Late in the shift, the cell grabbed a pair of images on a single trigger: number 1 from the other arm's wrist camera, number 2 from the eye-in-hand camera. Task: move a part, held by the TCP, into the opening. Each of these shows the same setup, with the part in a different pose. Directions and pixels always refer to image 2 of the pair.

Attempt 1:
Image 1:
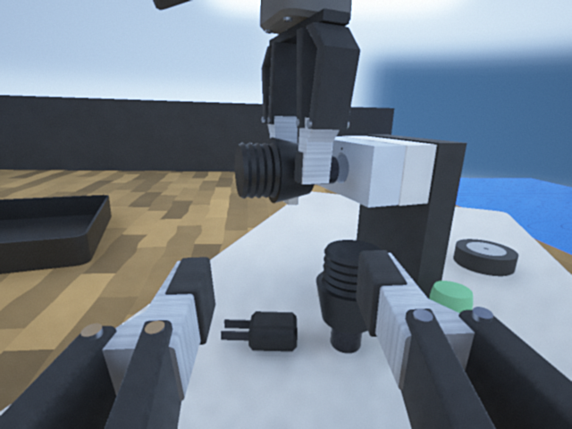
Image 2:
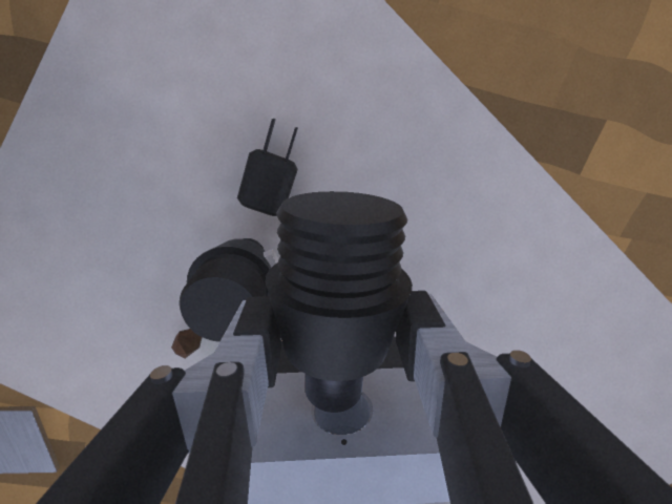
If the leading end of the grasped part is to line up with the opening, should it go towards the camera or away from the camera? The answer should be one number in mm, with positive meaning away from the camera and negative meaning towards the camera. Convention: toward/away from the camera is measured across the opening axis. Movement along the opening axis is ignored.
-0.6
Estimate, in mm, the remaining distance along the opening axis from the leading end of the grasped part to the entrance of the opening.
8.2 mm

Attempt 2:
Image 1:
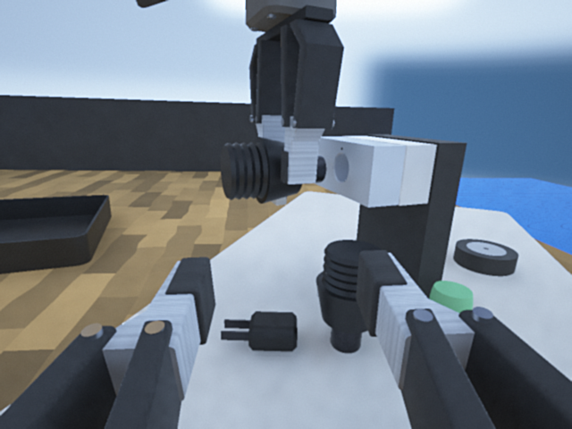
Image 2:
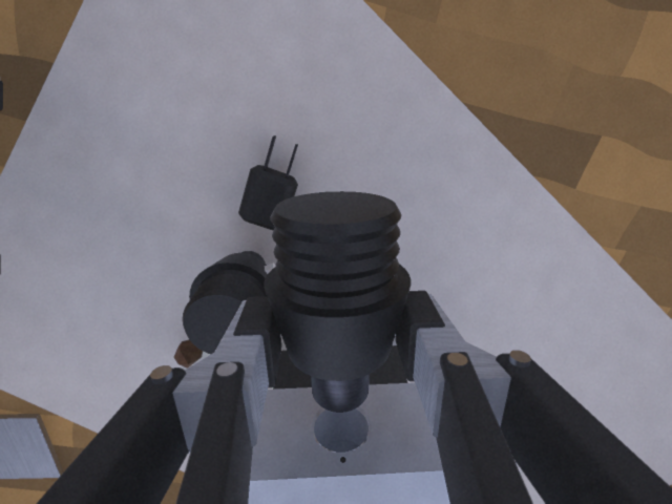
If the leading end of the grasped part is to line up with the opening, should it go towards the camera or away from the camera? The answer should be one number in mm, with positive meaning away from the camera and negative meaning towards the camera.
0.0
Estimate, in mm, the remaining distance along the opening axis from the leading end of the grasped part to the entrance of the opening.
17.4 mm

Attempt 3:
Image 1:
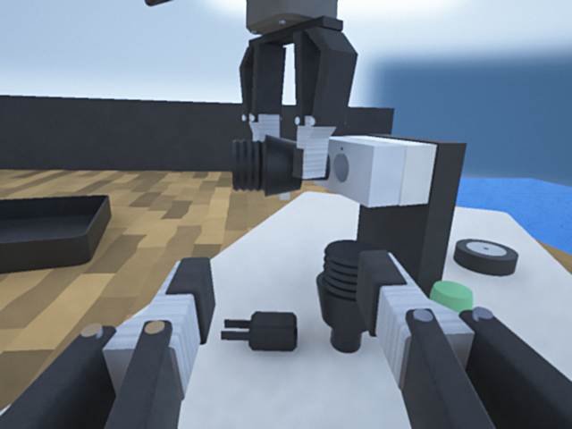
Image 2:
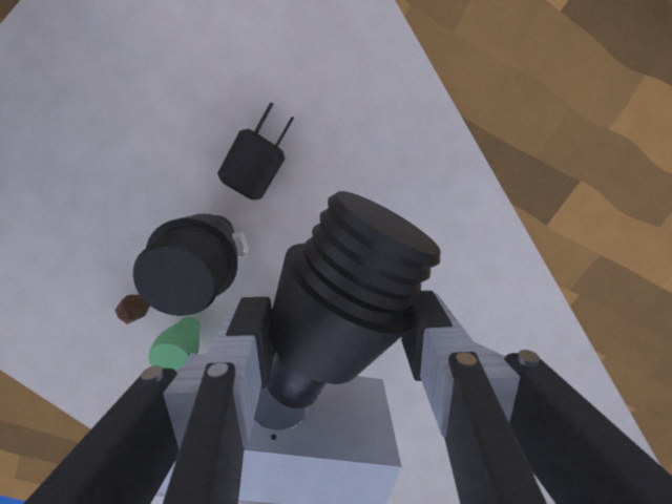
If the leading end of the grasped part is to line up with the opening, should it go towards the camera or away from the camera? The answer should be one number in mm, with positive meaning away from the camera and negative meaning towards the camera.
0.2
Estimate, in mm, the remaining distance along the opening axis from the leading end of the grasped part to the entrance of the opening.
9.9 mm

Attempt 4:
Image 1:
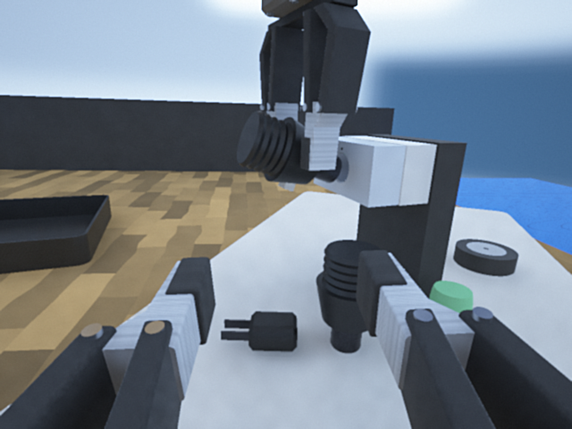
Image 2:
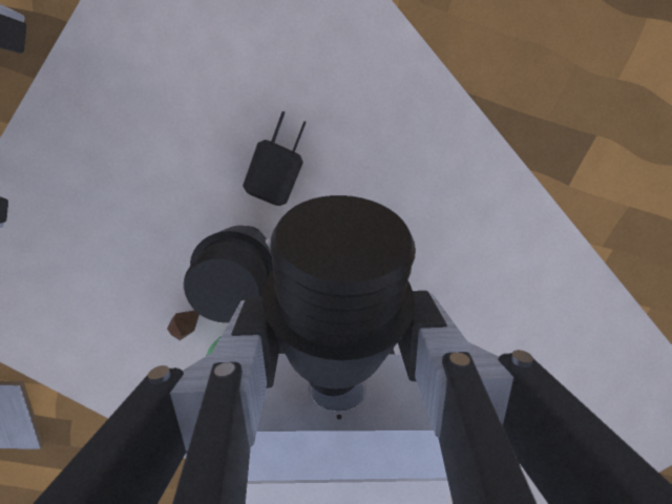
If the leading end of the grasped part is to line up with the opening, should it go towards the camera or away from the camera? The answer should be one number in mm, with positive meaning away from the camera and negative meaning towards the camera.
-0.8
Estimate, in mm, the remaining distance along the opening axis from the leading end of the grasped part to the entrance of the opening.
7.3 mm

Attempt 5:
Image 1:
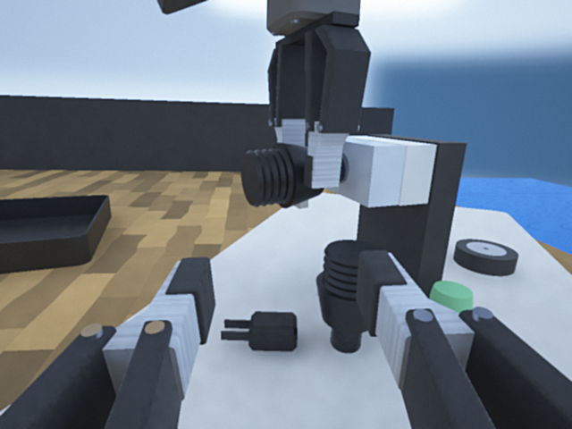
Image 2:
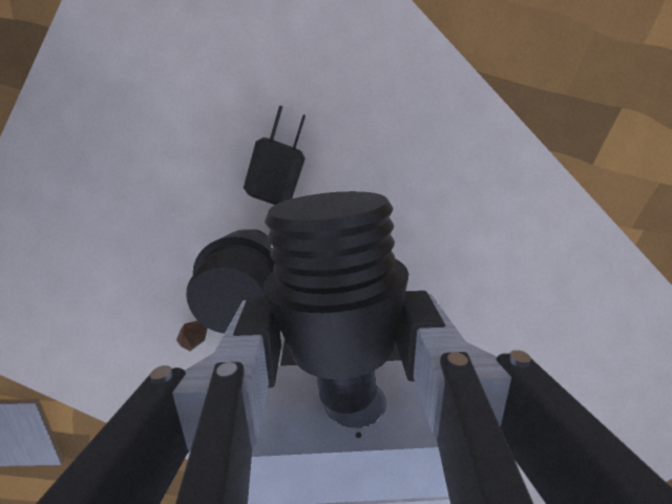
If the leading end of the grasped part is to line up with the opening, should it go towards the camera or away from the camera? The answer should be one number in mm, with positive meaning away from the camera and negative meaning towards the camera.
-0.4
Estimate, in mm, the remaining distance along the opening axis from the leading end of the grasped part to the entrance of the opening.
3.7 mm
